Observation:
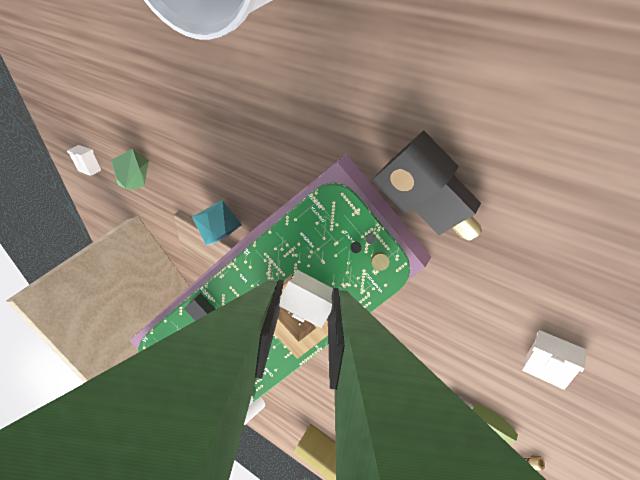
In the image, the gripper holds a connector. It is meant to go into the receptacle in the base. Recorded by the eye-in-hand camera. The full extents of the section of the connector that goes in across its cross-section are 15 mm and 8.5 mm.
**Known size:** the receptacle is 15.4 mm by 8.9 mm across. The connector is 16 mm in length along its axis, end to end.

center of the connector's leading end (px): x=309, y=288
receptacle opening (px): x=294, y=320
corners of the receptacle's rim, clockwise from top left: x=271, y=312, x=289, y=297, x=316, y=327, x=298, y=342
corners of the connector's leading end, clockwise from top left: x=296, y=269, x=333, y=288, x=322, y=308, x=286, y=289
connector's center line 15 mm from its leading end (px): x=305, y=303
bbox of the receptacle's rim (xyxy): [271, 297, 316, 342]
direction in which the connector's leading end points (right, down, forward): [0.10, -0.18, 0.98]
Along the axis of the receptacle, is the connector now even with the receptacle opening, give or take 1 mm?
yes
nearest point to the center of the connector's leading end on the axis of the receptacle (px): x=293, y=320
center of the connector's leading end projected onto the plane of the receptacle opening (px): x=310, y=288
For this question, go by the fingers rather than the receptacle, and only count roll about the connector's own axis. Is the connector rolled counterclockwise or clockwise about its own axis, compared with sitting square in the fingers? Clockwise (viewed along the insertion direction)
clockwise
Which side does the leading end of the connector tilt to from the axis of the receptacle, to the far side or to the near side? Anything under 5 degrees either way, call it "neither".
neither
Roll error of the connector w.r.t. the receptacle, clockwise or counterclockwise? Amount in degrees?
counterclockwise, 22 degrees
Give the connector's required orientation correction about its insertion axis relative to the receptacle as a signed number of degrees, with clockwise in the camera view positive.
22°
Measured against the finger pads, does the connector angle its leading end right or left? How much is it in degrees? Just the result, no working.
right, 4 degrees
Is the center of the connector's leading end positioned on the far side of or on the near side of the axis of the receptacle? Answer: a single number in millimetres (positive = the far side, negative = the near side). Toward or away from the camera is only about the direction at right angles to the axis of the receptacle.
-13.2
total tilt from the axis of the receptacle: 3 degrees
